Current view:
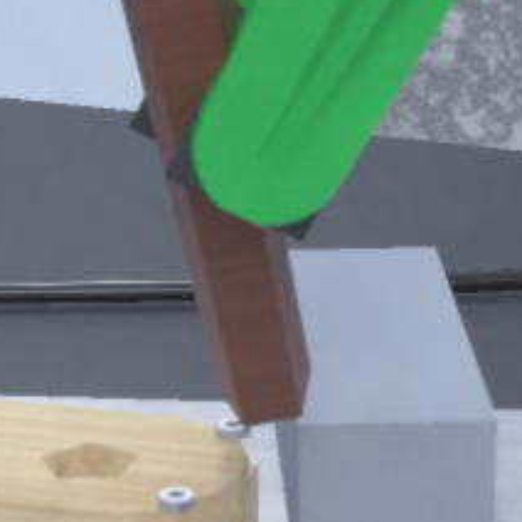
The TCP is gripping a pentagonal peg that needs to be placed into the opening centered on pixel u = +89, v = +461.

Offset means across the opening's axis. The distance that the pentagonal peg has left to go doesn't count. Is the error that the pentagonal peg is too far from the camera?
Yes

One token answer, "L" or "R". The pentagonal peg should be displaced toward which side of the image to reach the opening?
L

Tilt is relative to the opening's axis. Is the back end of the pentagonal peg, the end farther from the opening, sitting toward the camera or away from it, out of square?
Toward the camera

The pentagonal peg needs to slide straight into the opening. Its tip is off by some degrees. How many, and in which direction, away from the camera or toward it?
33 degrees, away from the camera.

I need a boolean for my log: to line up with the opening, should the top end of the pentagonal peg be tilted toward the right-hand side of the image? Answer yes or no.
yes
